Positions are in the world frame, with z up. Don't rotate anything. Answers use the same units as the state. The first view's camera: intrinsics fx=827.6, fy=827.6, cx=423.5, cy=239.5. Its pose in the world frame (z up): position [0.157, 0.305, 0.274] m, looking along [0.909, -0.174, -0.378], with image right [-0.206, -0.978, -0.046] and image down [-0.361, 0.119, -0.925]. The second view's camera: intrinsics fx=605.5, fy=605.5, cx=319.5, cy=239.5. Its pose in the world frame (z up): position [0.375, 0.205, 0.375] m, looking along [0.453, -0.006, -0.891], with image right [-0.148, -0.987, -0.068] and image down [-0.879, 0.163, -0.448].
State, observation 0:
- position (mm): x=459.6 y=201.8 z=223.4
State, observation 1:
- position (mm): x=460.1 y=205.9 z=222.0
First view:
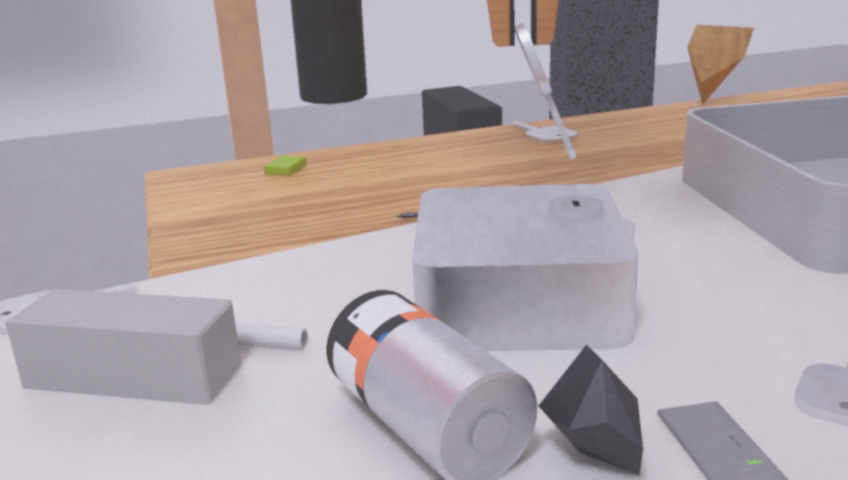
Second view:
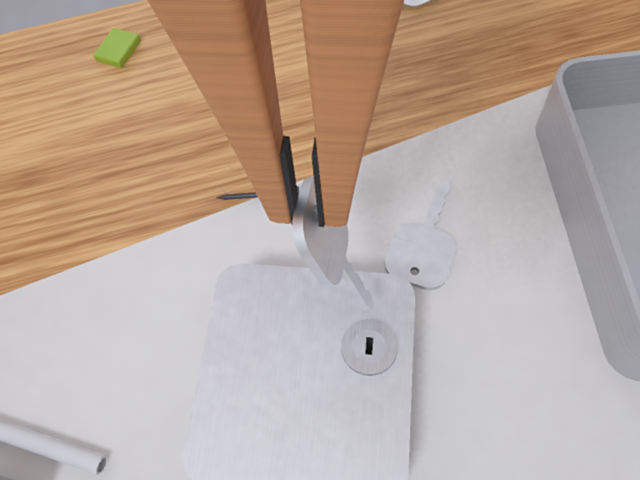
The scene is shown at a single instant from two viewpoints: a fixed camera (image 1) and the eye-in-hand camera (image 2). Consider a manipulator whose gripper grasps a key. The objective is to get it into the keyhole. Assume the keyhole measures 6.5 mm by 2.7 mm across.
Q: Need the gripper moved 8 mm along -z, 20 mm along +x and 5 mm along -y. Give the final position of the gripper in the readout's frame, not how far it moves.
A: x=480.1 y=200.9 z=214.0
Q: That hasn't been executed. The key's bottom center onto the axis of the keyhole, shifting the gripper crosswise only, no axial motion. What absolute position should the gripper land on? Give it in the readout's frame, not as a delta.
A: x=451.3 y=207.9 z=222.0
